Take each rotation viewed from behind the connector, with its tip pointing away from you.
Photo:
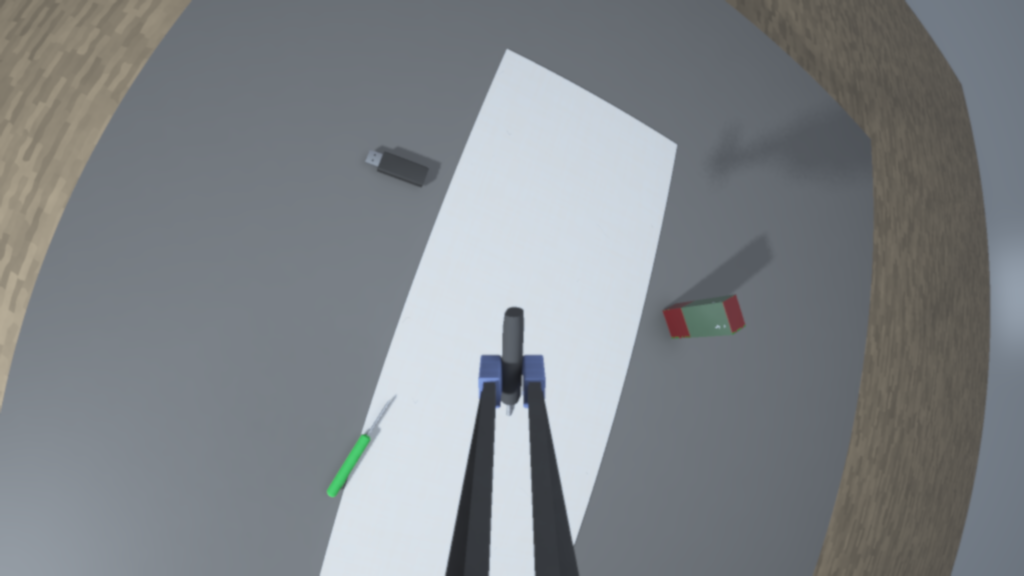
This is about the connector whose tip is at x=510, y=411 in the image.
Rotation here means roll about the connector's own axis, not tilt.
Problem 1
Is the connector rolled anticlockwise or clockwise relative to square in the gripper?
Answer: Clockwise

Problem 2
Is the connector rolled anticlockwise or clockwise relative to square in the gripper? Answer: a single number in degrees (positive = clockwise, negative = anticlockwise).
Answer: 15
